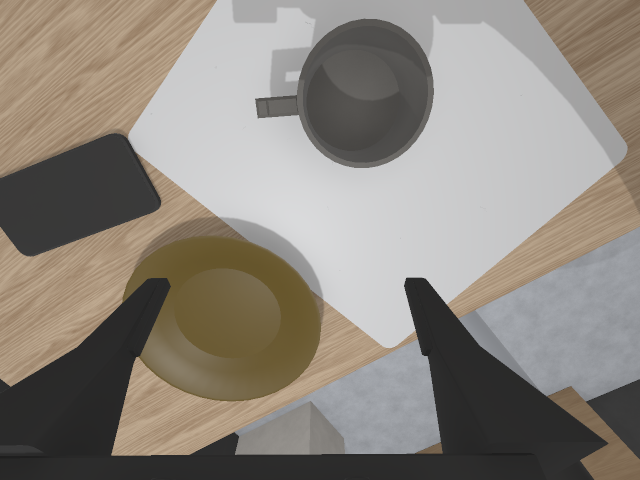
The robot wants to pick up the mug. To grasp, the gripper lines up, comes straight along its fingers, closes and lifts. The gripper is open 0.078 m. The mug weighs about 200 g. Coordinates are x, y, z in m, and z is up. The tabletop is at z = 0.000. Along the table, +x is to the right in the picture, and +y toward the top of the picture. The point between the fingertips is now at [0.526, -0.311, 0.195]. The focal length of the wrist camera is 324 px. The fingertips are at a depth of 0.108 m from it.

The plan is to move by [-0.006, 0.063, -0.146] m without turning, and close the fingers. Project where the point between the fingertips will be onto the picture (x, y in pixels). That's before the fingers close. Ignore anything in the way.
[293, 96]

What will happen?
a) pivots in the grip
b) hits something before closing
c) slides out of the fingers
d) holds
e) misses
d

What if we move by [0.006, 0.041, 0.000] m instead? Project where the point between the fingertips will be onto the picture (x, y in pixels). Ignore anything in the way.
[304, 154]

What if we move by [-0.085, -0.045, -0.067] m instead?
[150, 295]

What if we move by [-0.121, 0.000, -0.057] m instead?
[51, 226]

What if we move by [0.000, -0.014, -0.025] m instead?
[293, 282]

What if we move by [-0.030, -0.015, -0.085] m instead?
[250, 234]

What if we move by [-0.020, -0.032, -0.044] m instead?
[256, 296]

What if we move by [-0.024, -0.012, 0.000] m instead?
[218, 311]

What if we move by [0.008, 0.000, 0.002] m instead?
[310, 283]
